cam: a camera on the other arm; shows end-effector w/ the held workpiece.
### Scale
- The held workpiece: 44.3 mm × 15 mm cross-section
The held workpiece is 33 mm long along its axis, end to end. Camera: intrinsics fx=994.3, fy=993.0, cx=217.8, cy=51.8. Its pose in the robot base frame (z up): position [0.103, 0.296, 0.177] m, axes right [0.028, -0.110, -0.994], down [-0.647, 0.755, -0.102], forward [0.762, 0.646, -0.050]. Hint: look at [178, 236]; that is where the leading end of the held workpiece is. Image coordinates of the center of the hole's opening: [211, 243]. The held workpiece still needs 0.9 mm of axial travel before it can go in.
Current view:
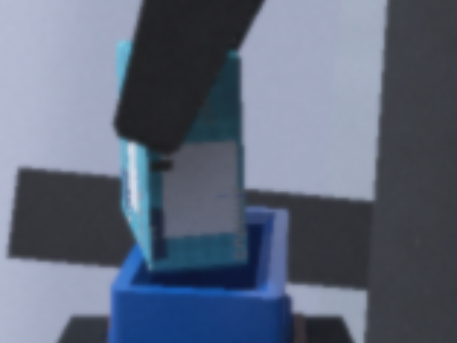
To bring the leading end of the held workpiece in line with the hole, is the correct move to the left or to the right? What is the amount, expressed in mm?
right, 5.9 mm
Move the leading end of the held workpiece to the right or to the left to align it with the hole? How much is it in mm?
right, 5.9 mm
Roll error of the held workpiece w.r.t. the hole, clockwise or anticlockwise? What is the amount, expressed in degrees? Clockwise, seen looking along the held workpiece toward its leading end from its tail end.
anticlockwise, 16°
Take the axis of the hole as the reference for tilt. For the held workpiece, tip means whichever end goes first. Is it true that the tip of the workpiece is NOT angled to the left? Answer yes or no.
yes
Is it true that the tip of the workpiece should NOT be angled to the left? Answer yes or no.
no
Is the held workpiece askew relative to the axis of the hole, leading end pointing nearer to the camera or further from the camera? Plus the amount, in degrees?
nearer, 1°
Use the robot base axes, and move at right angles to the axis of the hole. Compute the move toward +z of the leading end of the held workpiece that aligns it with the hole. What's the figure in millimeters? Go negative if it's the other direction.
-5.8
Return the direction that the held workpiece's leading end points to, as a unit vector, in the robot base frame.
[-0.59, 0.79, -0.14]
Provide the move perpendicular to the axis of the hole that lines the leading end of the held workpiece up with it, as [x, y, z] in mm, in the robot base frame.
[-0.6, -1.0, -5.8]
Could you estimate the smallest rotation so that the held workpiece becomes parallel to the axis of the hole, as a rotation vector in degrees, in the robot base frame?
[3, 2, -1]
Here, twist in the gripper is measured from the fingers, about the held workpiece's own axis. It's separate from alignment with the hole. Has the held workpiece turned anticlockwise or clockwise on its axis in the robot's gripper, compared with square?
anticlockwise
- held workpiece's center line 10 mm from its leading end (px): [175, 179]
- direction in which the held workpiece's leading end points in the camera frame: [0.03, 1.00, 0.07]
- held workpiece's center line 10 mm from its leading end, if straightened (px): [179, 180]
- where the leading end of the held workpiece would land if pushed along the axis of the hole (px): [177, 241]
